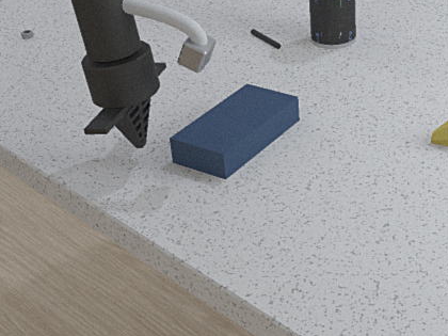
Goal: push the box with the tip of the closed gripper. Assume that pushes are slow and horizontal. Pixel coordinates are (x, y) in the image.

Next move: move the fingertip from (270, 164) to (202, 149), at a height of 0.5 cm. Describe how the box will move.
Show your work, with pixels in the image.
In the image, it goes mostly left.
The center of mass is at (236, 128). Projected to the push's height, it's at (237, 136).
The push's line passes below the center of mass.
Pushing left, below the center of mass, turns it clockwise.
Answer: It slides, and turns clockwise by about 40° (seen from above).
